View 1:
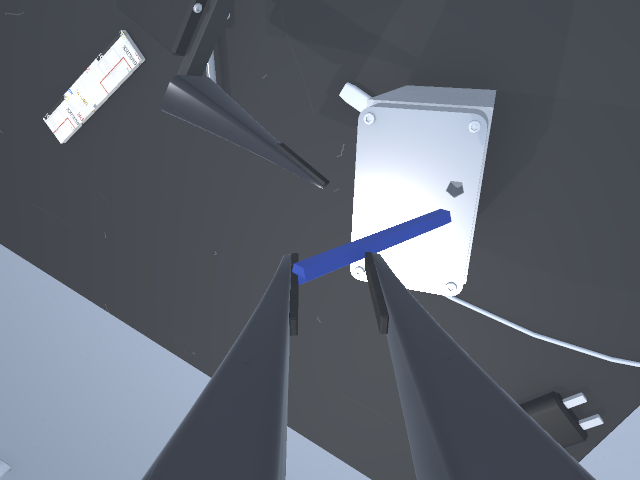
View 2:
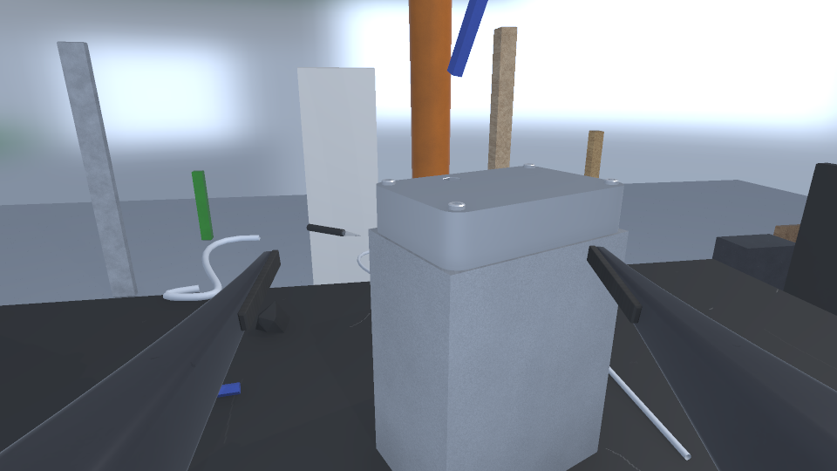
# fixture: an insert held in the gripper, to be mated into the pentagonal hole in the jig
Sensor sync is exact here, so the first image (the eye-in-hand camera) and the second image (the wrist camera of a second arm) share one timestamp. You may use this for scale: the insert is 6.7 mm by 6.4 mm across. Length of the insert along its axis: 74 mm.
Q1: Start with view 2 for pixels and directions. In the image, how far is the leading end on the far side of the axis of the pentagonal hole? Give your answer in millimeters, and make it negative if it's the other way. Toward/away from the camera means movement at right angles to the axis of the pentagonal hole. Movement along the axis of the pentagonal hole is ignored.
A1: -0.3
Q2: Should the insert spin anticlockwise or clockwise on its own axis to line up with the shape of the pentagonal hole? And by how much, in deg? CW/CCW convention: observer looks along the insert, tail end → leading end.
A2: 1 deg clockwise
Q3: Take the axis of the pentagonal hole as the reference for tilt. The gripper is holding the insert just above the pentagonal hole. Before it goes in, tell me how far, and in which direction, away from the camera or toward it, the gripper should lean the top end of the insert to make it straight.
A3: 22 degrees, away from the camera
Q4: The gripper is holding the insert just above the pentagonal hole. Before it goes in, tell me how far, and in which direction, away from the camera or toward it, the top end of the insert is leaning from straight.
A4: 22 degrees, toward the camera
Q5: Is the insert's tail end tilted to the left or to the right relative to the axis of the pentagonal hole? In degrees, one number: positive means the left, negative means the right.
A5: -17
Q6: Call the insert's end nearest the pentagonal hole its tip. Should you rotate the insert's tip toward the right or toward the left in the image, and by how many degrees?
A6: Toward the right, 17°
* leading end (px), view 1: (444,216)
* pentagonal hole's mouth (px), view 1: (455,189)
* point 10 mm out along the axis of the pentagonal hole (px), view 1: (453,194)
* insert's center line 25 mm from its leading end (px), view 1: (403,232)
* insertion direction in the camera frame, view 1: [0.33, -0.34, 0.88]
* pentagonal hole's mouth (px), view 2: (452,178)
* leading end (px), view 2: (455,73)
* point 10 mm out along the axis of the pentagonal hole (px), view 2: (452,155)
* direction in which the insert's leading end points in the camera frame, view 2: [-0.27, 0.72, 0.63]
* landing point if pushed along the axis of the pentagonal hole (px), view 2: (453,179)
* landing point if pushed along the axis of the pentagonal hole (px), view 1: (454,188)
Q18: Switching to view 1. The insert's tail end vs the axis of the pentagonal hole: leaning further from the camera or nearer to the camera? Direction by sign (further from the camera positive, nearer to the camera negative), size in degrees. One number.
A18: 7
